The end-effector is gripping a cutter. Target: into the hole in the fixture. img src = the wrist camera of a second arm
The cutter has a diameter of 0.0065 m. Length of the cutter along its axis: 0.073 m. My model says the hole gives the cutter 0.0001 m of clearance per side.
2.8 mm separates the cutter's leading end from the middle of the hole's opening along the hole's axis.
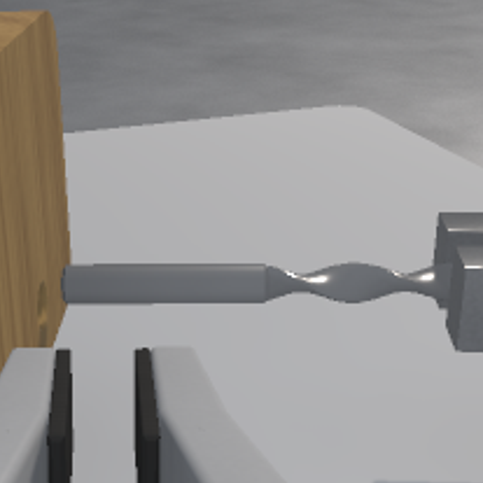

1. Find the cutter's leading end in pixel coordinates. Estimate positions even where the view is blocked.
(63, 284)
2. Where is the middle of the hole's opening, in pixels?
(42, 306)
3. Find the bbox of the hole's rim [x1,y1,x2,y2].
[38, 285, 46, 327]
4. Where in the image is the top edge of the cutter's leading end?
(63, 268)
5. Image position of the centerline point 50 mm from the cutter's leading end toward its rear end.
(376, 282)
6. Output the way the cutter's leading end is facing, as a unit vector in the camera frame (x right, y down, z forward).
[-1.00, 0.01, 0.09]
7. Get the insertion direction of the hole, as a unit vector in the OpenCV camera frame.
[-0.99, -0.01, 0.13]
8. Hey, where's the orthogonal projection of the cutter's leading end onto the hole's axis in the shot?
(59, 306)
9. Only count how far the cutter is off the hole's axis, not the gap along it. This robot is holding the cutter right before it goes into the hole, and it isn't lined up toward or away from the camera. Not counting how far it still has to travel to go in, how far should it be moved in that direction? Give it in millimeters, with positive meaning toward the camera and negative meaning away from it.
+2.9 mm
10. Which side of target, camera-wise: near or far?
Far.
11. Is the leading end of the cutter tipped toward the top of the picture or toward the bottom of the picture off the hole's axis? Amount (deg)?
Down, 1 degree
